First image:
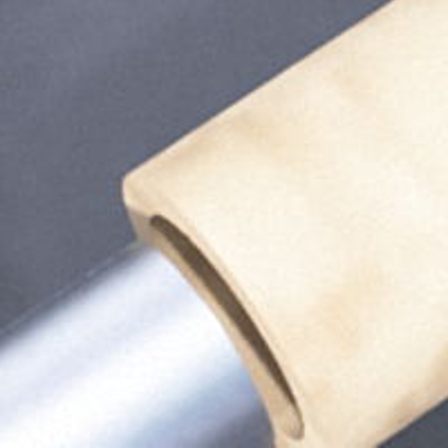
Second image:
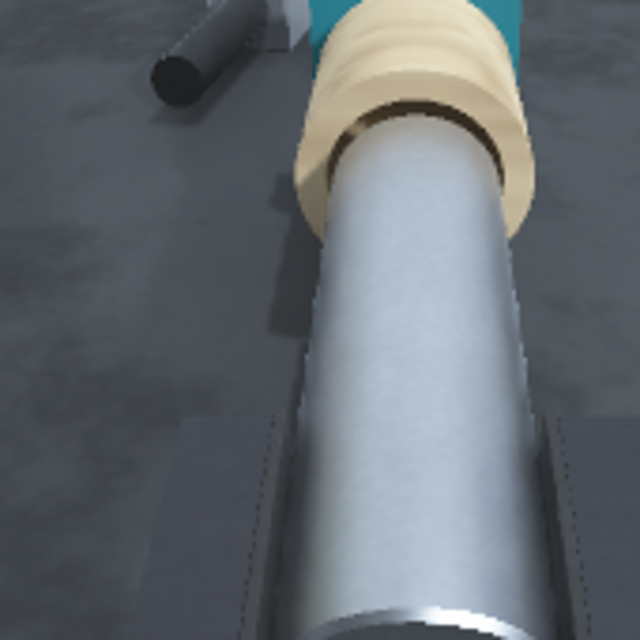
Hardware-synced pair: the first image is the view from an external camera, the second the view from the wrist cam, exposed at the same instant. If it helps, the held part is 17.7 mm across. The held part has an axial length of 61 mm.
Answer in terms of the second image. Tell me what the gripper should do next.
It's lined up and straight, so push it straight in.
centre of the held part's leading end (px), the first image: x=204, y=344
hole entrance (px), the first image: x=226, y=327
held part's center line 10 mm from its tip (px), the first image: x=87, y=423
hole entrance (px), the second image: x=415, y=180
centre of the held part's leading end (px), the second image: x=415, y=190
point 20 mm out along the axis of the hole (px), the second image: x=414, y=285
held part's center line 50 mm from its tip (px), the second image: x=415, y=562
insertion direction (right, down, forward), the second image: [0.00, -0.64, 0.77]
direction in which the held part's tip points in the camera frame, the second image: [0.00, -0.64, 0.77]
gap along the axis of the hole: 2 mm
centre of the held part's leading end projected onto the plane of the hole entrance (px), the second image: x=415, y=181
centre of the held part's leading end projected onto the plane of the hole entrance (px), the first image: x=227, y=329
